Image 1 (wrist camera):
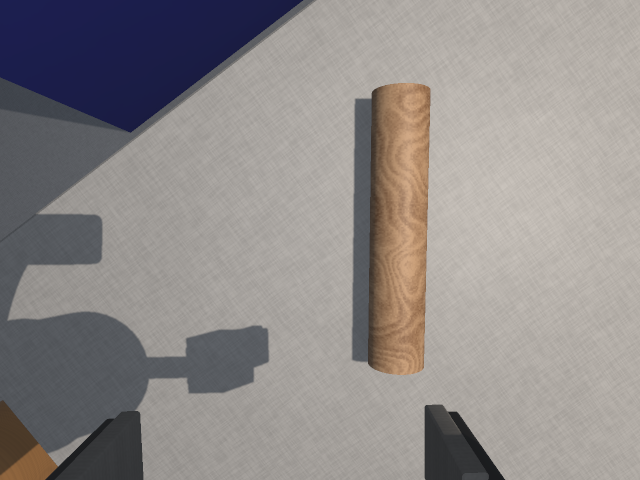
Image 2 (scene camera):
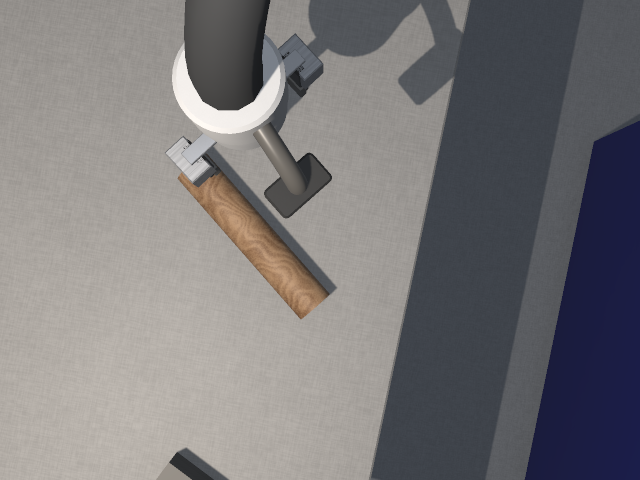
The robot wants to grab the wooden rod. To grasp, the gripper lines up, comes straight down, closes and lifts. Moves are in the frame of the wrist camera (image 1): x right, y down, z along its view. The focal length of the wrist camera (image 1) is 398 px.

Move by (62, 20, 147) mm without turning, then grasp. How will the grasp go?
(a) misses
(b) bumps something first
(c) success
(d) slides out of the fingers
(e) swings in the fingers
c
